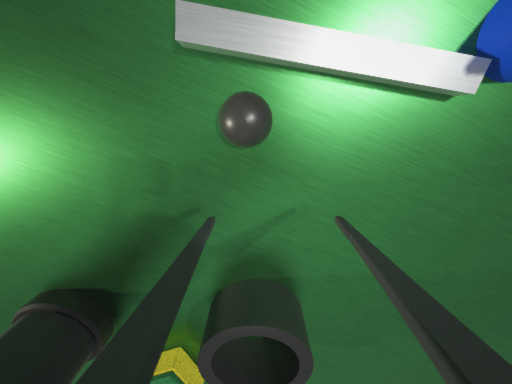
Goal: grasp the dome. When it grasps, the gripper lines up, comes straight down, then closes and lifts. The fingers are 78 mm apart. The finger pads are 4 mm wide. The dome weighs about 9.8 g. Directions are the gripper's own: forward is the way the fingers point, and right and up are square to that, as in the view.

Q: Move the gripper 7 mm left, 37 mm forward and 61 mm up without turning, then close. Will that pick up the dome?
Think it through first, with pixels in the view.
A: Open fingertips: (209, 118) and (318, 117)
Their height above the table: 3 mm
Way in: clear.
The fingers overlap it by 17 mm from their tips.
Width at the pads: 38 mm
Once gripped, the pads press on it about 15° from head-on.
Weight: about 9.8 g
Center of mass: (244, 121), 2 mm horizontally from the middle of where it's gripped
The pads can hold that.
Answer: Yes

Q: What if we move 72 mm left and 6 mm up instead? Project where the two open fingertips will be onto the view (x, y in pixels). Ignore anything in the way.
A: (104, 210) and (223, 210)

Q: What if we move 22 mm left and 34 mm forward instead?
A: (197, 198) and (293, 198)
